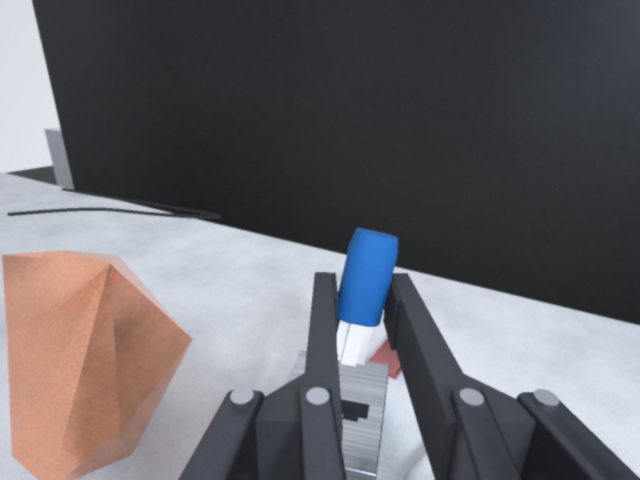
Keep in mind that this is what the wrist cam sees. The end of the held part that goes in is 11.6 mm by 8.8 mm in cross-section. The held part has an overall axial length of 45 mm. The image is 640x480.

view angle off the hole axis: 45 degrees
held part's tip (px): [346, 357]
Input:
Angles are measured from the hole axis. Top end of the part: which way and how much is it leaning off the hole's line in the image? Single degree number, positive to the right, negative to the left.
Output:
10°
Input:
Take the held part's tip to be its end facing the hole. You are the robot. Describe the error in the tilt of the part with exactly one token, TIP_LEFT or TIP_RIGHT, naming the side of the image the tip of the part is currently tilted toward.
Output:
TIP_LEFT
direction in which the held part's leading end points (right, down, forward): [-0.21, 0.96, 0.16]
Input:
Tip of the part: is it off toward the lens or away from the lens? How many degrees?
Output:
Toward the lens, 14°
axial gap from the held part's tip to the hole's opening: 25.2 mm
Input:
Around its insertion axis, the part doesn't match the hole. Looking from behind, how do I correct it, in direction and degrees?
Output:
Clockwise by 14°
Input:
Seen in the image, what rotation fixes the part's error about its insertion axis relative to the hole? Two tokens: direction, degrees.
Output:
clockwise 14
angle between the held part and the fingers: 102 degrees
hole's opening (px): [352, 408]
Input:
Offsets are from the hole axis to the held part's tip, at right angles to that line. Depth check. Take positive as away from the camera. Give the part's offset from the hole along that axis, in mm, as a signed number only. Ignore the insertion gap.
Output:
-2.3
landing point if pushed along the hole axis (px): [344, 412]
